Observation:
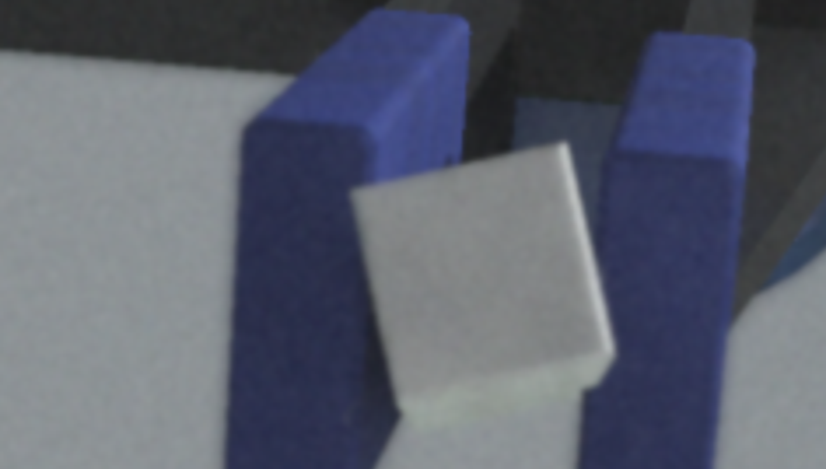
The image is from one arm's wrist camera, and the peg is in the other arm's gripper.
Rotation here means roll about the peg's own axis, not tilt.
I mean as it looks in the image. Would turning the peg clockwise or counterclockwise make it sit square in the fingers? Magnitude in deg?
19 degrees clockwise

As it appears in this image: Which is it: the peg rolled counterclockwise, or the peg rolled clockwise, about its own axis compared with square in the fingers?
Counterclockwise

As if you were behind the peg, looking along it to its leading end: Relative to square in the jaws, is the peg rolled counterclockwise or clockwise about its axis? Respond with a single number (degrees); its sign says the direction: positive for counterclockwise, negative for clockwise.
-19
